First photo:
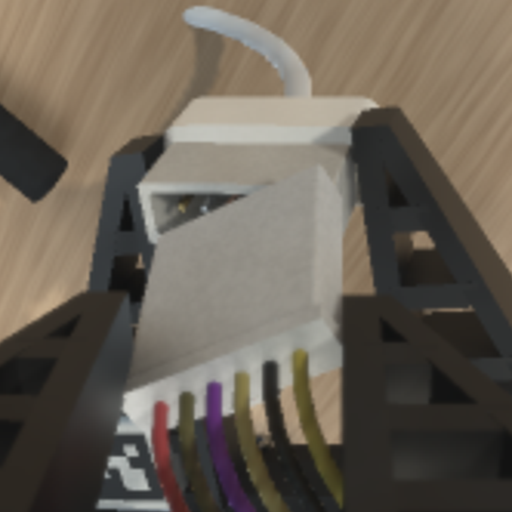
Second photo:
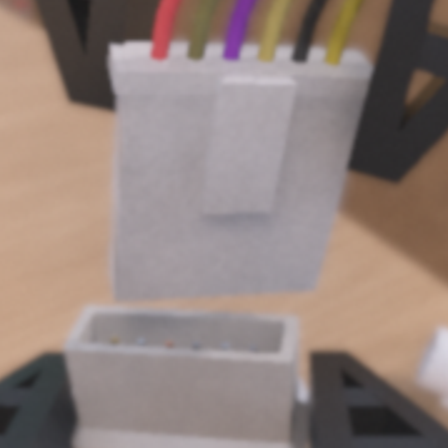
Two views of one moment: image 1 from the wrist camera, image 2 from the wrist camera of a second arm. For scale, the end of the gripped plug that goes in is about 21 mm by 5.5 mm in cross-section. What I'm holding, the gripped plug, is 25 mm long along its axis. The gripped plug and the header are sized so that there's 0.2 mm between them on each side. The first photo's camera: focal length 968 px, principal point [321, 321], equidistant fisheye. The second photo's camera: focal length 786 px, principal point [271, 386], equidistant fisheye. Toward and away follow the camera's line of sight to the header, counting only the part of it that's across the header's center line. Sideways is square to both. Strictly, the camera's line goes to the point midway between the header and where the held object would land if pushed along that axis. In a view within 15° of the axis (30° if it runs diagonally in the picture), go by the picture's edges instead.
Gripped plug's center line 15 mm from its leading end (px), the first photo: [236, 308]
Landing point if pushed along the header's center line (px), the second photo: [215, 319]
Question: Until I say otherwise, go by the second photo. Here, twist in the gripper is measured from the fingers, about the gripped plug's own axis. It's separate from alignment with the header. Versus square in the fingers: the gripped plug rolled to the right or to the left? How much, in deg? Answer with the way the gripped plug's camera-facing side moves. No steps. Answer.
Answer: Right, 29°
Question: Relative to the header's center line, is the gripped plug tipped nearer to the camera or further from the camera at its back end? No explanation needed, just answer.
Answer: Nearer
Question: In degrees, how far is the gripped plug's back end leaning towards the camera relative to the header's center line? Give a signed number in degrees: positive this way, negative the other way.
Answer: 10
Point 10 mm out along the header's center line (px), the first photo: [209, 261]
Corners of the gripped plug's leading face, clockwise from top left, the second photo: [107, 269], [302, 259], [317, 293], [114, 305]
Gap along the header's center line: 5 mm
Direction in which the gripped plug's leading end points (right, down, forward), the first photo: [0.02, -0.68, 0.74]
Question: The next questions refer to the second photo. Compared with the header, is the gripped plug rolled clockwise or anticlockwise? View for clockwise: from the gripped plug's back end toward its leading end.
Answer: Anticlockwise
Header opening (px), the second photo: [181, 331]
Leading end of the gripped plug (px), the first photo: [248, 217]
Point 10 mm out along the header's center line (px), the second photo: [173, 247]
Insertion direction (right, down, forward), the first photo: [0.22, -0.58, 0.78]
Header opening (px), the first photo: [236, 215]
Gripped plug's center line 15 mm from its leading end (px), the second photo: [231, 156]
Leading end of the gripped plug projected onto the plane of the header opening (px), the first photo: [259, 196]
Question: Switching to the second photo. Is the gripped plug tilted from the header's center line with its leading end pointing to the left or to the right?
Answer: Left
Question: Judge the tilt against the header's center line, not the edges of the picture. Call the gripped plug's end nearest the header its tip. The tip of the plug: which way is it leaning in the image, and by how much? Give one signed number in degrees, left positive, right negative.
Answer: 9°
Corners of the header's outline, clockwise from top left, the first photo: [148, 192], [323, 196], [327, 240], [156, 234]
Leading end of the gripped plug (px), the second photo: [213, 280]
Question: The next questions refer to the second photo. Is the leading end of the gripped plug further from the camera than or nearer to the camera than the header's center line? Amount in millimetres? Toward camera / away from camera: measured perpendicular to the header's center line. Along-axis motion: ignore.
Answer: Further, 2 mm
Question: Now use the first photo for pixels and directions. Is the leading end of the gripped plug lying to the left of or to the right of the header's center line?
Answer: Right
